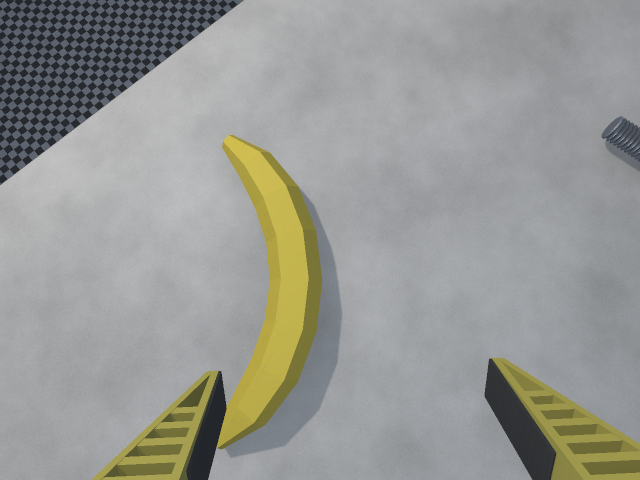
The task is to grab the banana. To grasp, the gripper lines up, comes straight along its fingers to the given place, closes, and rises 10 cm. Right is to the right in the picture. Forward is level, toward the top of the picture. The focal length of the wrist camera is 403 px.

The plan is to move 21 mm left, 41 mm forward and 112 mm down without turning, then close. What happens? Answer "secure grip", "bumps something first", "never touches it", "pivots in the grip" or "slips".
secure grip
